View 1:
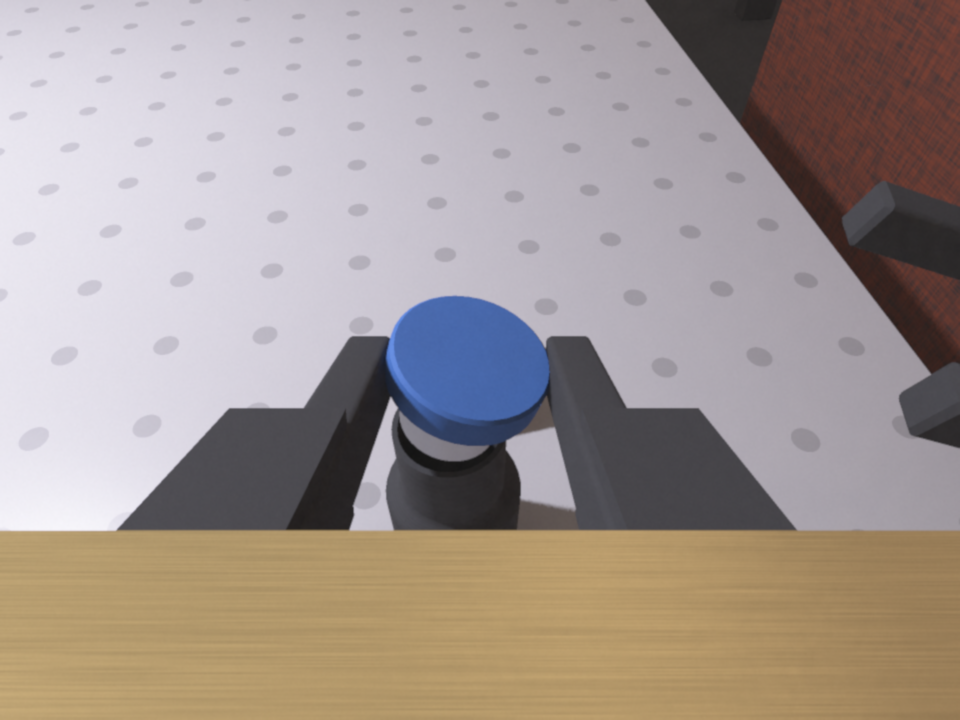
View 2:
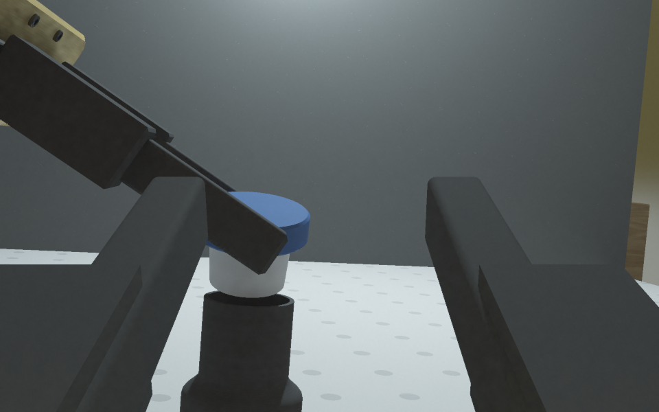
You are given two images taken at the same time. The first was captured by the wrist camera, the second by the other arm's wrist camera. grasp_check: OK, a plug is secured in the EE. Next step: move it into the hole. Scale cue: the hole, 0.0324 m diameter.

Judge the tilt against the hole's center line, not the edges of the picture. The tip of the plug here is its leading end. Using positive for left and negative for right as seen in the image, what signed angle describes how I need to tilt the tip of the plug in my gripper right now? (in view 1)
-14.6°

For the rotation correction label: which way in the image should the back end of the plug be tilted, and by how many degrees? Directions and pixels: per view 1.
Left, 14.6°

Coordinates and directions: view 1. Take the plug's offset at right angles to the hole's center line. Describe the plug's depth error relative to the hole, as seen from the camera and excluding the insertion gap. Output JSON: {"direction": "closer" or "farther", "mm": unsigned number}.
{"direction": "closer", "mm": 1.4}

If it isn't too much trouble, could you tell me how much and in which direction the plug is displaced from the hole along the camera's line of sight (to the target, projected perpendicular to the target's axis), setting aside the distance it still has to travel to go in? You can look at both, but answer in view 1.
1.4 mm toward the camera

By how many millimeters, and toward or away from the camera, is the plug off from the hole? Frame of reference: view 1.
1.4 mm toward the camera.
